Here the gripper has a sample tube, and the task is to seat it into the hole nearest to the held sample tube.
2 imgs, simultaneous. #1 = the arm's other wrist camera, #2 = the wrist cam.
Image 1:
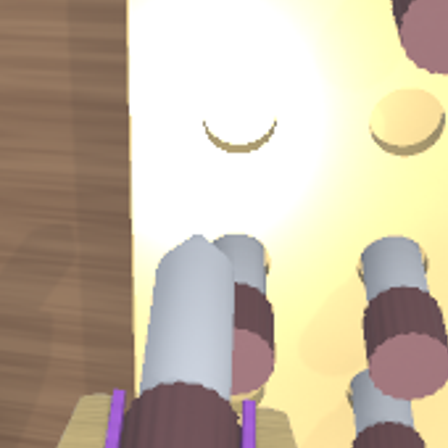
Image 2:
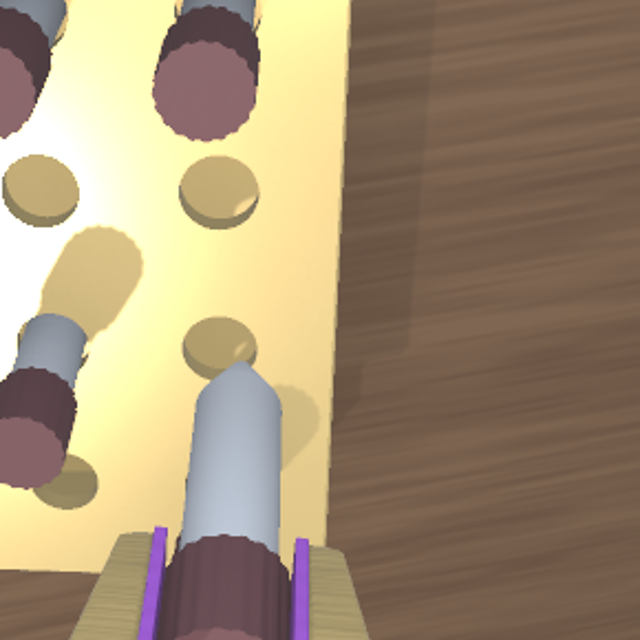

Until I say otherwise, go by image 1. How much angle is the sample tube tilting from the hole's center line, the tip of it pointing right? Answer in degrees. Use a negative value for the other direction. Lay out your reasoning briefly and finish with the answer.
Tip at (198, 242)
30 mm back along its center line: (185, 383)
If it were straight, that would be at (187, 384)
The difference has a component of 1.9 px left
At about 9.66 px/mm, that's 1.9 / 9.66 = 0.2 mm
Its back end leans asin(0.2 / 30) = 0° that way
=> 0
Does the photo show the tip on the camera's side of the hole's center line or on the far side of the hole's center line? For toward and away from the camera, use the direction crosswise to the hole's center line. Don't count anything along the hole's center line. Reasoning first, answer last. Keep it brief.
Image 1: tip at (198, 242), hole at (239, 120)
Image 2: tip at (241, 369), hole at (218, 193)
Let g be the gap along the axis, d the offset away from image 1's camera, and s the offset to the right in image 1
s ≈ -4.9 mm
In image 1 it looks 14.8 mm out along the axis: 0.41 g + 0.91 d + 0.03 s = 14.8
In image 2 it looks 19.3 mm out along the axis: 0.41 g - 0.91 d + 0.09 s = 19.3
Solving: g = 42.3 mm, d = -2.6 mm
=> Camera's side
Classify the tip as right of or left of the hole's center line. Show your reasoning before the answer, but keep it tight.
Tip at (198, 242), hole at (239, 120)
Gap along the axis ≈ 42.1 mm
Pushed straight in, it lands at (207, 104)
Its miss has a component of 32.4 px left
Scale that way ≈ 6.68 px/mm
Offset = 32.4 / 6.68 = 4.9 mm
=> Left
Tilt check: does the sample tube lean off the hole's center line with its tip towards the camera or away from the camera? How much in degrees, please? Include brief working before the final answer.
Tip at (198, 242)
30 mm back along its center line: (185, 383)
If it were straight, that would be at (187, 384)
The difference has a component of 0.2 px towards the camera
At about 7.85 px/mm, that's 0.2 / 7.85 = 0.0 mm
Its back end leans asin(0.0 / 30) = 0° that way
=> 0 degrees
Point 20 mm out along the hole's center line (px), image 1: (238, 180)
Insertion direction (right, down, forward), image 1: [0.10, -0.53, 0.84]
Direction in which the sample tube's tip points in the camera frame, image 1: [0.10, -0.53, 0.84]
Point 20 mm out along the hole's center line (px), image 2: (210, 259)
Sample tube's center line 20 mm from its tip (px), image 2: (234, 472)
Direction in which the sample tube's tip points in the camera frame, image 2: [0.09, -0.56, 0.82]
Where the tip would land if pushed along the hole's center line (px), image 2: (253, 210)
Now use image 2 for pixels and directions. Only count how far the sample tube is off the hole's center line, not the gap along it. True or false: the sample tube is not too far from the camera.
False
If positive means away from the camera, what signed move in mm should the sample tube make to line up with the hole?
-2.1 mm
